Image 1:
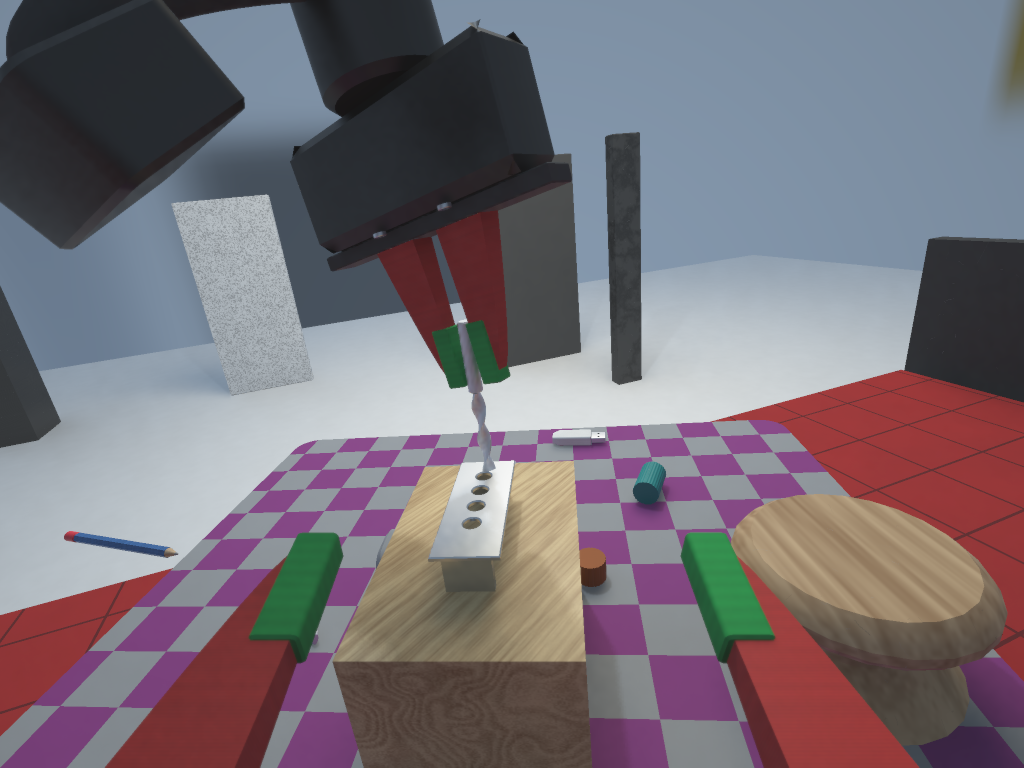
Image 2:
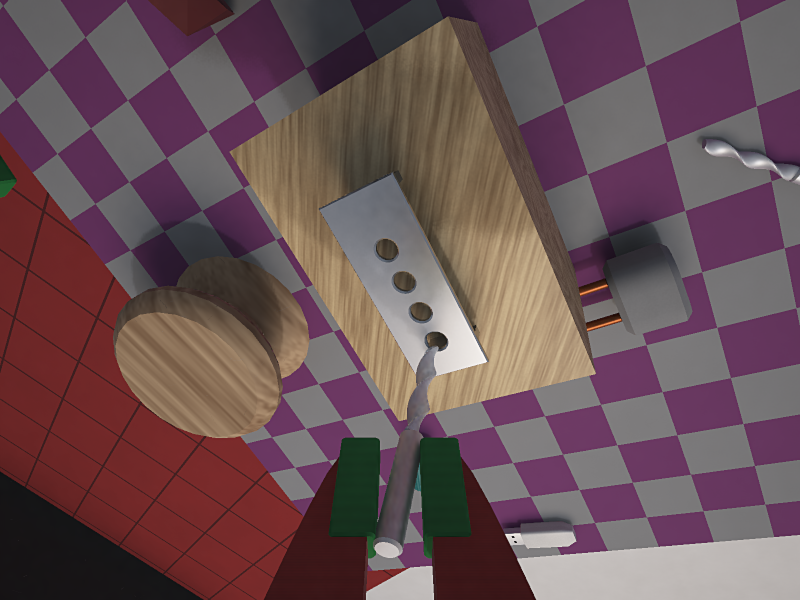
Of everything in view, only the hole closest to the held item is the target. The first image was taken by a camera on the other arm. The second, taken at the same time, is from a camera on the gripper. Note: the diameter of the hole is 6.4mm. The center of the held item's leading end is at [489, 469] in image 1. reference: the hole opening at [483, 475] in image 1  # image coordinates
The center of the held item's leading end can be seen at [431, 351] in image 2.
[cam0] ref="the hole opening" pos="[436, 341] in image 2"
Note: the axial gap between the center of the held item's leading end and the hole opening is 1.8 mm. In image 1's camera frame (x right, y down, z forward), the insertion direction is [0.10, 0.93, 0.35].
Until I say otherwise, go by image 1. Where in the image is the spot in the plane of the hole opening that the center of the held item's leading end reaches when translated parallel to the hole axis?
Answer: [489, 473]
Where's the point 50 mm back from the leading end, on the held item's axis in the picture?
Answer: [470, 356]
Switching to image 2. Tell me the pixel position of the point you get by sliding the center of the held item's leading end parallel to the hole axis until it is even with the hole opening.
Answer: [432, 348]
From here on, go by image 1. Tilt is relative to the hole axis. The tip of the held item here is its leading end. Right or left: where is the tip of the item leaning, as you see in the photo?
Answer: right
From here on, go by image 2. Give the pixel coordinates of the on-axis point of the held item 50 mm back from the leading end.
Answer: [400, 486]
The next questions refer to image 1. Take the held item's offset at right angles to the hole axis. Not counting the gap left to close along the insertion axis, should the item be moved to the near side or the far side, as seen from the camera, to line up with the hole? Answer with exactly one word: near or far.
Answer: near
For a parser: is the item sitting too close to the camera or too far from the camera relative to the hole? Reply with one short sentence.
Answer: It is too far from the camera.
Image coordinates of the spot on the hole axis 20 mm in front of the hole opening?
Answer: [478, 433]
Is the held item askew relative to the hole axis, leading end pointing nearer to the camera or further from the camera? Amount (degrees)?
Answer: nearer, 2 deg
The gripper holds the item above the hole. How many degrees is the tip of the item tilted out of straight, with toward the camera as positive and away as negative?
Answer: +2°
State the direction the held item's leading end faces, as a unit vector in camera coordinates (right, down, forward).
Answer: [0.13, 0.94, 0.33]
